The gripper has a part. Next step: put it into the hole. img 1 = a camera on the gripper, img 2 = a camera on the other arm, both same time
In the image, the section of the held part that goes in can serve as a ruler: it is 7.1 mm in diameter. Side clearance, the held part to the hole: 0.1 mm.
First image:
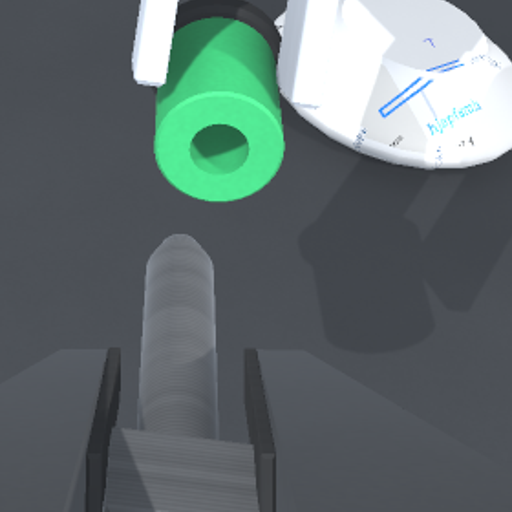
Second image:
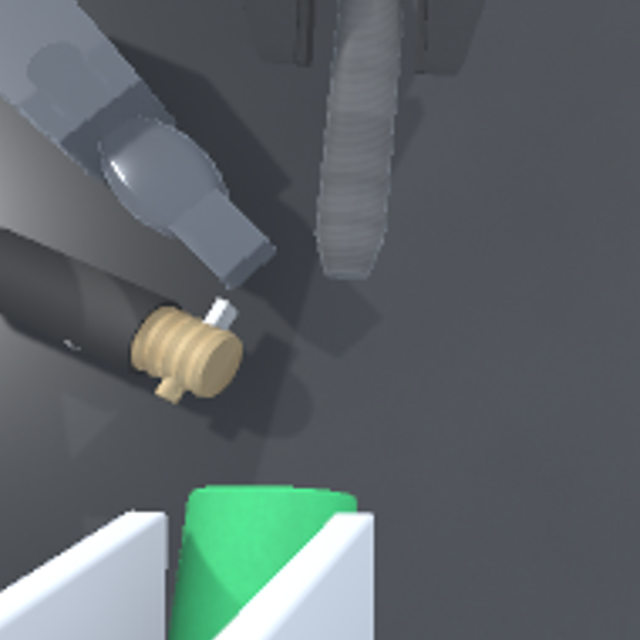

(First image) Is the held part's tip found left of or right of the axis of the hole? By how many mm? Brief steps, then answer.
Leading end at (180, 251), hole at (219, 149)
Gap along the axis ≈ 22.3 mm
Pushed straight in, it lands at (181, 142)
Its miss has a component of 37.9 px left
Scale that way ≈ 8.17 px/mm
Offset = 37.9 / 8.17 = 4.6 mm
Answer: 4.6 mm left
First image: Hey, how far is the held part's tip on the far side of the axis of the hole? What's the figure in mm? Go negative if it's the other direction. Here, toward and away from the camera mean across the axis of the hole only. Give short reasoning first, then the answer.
The first image: leading end at (180, 251), hole at (219, 149)
The second image: leading end at (346, 276), hole at (275, 494)
Let g be the gap along the axis, d the offset away from the first image's camera, and s the offset to the right in the first image
s ≈ -4.6 mm
In the first image it looks 10.8 mm out along the axis: 0.53 g + 0.85 d + 0.02 s = 10.8
In the second image it looks 22.4 mm out along the axis: 1.0 g - 0.09 d - 0.01 s = 22.4
Solving: g = 22.3 mm, d = -1.1 mm
Answer: -1.1
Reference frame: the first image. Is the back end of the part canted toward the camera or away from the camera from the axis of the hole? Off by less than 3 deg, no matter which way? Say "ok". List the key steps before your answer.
If it were straight, the part would be seen about 36° from end-on
It's seen about 29° from end-on
Its back end leans 36 - 29 = 7° toward the camera, so its leading end points away from the camera
Answer: toward
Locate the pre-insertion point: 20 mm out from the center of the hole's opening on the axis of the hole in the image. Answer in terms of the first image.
(222, 246)
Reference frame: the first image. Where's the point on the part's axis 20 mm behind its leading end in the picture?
(178, 355)
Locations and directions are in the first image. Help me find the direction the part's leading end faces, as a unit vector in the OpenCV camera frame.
[-0.01, -0.33, 0.95]
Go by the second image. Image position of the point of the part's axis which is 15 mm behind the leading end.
(359, 139)
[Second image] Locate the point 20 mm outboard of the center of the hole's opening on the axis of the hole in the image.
(299, 298)
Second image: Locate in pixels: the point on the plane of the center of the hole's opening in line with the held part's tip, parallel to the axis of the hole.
(322, 494)
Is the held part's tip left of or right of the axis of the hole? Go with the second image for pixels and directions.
right
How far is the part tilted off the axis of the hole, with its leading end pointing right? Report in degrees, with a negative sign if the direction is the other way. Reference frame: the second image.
1
